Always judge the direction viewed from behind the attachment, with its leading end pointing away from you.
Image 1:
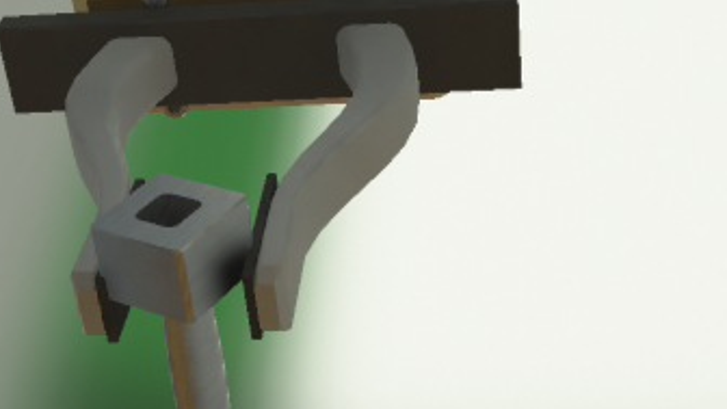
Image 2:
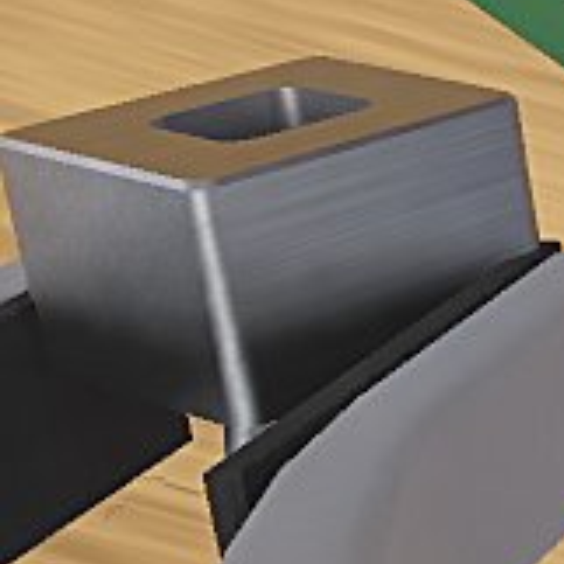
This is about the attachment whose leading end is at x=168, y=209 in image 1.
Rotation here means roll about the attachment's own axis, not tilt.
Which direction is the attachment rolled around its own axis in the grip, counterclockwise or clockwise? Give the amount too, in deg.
counterclockwise, 27.1 degrees

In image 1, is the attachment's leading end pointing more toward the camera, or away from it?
toward
